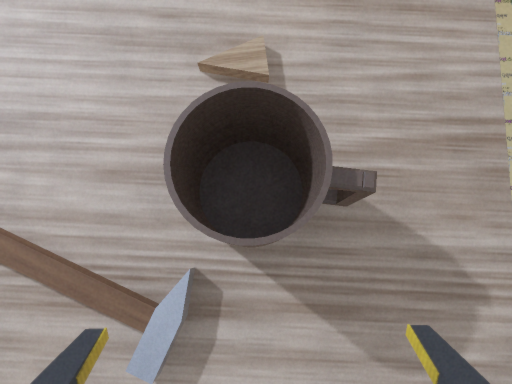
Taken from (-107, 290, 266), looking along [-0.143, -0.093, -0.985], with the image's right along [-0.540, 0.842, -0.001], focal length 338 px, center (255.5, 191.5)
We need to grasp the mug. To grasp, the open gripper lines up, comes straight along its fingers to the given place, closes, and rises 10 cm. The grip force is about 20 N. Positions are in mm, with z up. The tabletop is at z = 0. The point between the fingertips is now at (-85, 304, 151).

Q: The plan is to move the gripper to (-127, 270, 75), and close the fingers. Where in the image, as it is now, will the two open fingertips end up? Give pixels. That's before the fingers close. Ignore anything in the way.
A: (162, 202) and (330, 200)

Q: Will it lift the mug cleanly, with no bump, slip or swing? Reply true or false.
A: true

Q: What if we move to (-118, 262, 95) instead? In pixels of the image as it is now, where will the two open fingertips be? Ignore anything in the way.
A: (128, 202) and (316, 200)

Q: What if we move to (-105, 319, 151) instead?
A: (181, 306) and (475, 303)
